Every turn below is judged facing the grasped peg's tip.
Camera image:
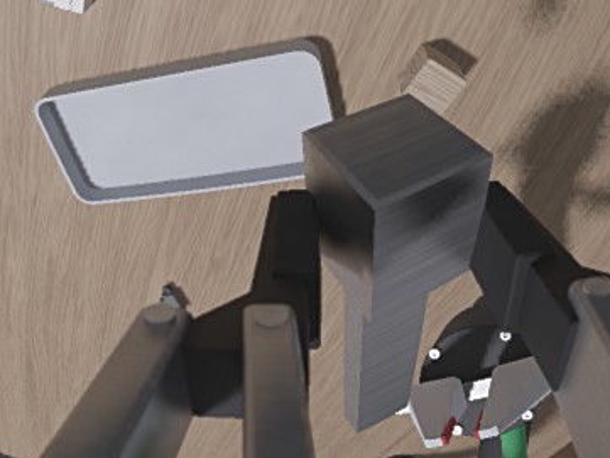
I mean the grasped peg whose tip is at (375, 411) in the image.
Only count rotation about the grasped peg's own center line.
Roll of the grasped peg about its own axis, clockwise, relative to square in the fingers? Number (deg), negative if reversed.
26
